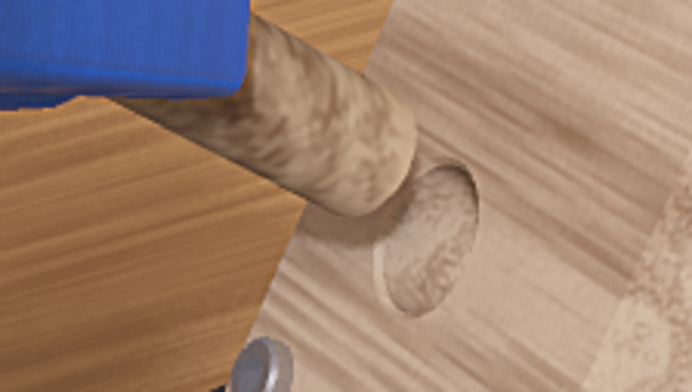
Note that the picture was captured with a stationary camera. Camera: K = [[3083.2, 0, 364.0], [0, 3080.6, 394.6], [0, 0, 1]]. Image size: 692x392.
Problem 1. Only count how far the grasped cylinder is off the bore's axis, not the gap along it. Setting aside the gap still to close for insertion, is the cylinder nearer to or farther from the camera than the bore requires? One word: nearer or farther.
nearer
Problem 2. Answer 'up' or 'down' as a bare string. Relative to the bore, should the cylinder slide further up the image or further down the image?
down
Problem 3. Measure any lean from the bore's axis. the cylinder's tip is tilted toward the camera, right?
no
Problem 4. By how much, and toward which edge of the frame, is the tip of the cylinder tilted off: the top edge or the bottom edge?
6° toward the bottom edge
